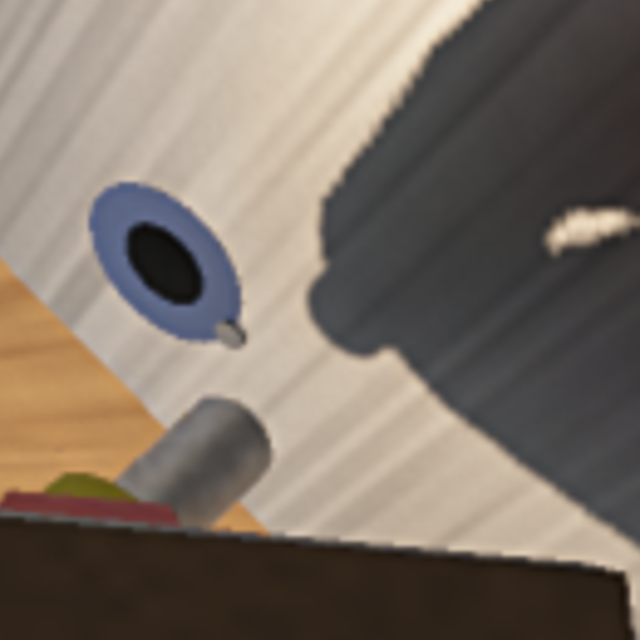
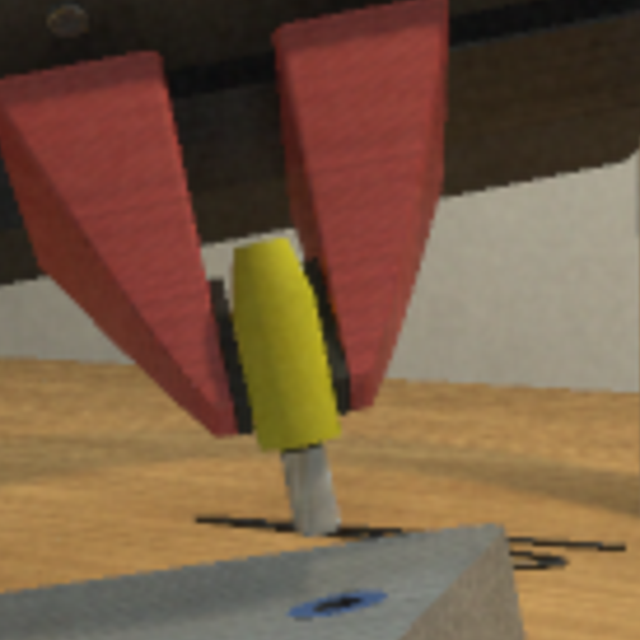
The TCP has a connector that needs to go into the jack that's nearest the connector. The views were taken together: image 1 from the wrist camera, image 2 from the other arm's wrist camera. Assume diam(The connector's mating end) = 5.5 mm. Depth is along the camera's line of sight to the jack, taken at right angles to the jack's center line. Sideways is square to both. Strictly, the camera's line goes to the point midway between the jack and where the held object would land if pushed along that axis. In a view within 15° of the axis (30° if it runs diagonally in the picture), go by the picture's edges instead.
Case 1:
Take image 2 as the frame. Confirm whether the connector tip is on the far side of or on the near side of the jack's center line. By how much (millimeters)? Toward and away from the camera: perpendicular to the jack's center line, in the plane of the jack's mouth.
10.8 mm to the far side
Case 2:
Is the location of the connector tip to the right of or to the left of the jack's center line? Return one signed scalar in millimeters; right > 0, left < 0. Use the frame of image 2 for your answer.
-0.4
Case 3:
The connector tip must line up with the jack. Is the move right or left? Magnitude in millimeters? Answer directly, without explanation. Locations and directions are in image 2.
0.4 mm right
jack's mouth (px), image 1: (164, 264)
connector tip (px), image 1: (241, 427)
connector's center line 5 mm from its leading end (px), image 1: (187, 479)
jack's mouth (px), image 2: (337, 604)
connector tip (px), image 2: (319, 533)
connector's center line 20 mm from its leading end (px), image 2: (285, 368)
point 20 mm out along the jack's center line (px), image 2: (302, 430)
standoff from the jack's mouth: 6.8 mm
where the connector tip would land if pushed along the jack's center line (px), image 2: (330, 588)
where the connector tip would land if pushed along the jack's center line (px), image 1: (312, 357)
